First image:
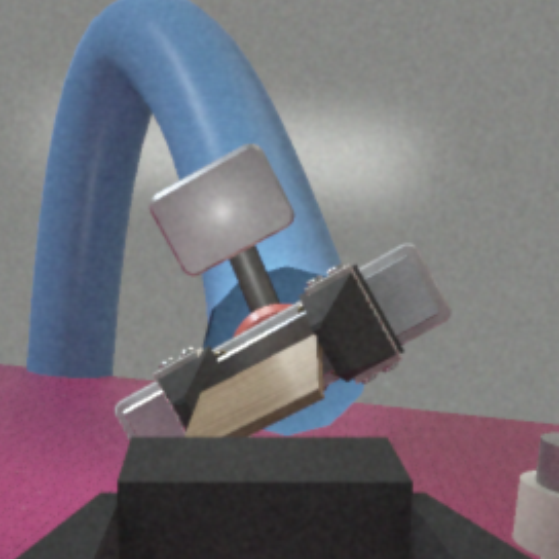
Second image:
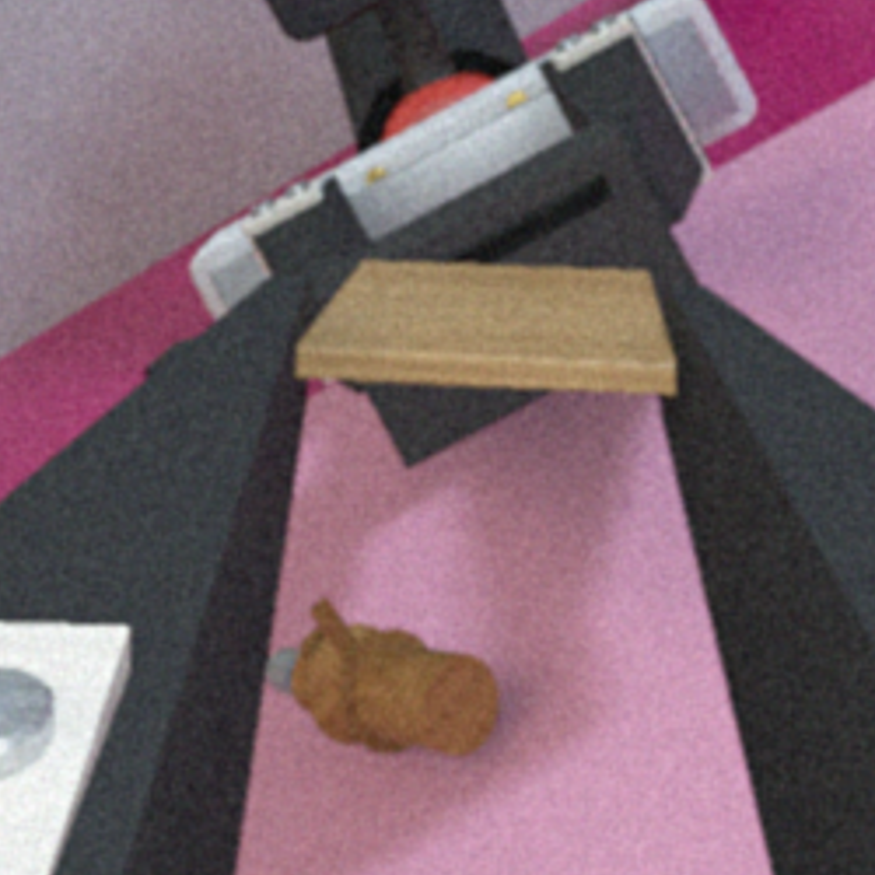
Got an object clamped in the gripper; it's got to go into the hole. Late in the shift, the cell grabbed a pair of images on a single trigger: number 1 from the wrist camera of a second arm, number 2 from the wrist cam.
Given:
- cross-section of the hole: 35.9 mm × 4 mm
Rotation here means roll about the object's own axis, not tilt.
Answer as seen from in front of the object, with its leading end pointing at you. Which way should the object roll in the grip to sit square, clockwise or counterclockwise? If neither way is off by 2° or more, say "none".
none

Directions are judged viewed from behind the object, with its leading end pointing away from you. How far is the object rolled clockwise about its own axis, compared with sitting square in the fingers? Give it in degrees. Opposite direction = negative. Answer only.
0

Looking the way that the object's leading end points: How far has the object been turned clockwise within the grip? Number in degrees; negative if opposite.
0
